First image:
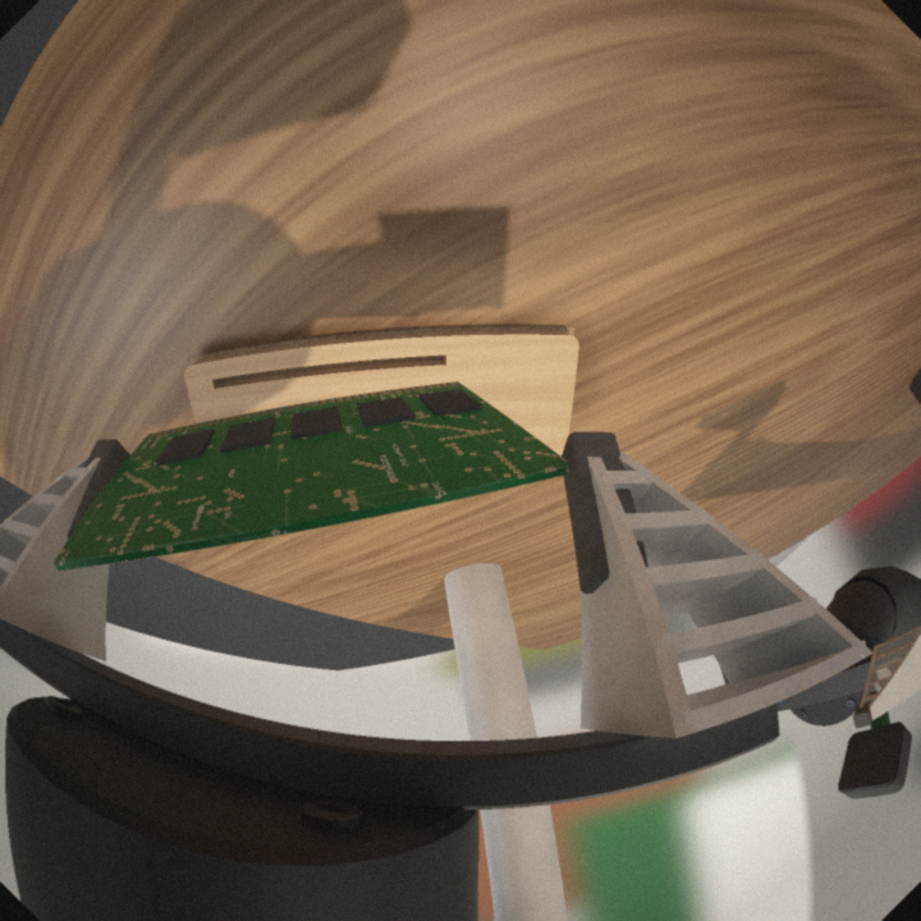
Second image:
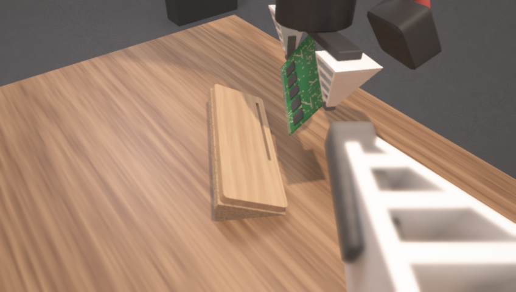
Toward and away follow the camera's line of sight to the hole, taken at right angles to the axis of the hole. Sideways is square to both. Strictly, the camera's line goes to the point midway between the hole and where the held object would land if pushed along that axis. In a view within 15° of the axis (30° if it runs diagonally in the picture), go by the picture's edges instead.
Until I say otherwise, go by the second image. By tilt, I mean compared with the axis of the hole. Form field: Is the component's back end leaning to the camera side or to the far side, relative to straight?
The back end leans 8° to the camera side.
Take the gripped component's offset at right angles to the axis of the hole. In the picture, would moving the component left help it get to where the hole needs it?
Yes
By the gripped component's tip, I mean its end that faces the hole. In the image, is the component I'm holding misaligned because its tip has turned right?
No
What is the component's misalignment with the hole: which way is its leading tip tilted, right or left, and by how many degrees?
Left, 7 degrees
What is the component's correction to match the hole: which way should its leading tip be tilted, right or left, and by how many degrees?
Right, 7 degrees
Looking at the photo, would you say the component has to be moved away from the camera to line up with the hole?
No
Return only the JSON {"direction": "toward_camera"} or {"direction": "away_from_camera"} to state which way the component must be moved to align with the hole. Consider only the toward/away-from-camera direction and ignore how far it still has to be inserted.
{"direction": "toward_camera"}
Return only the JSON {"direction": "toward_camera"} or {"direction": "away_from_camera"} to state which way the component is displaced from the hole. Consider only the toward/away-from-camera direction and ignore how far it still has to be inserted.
{"direction": "away_from_camera"}
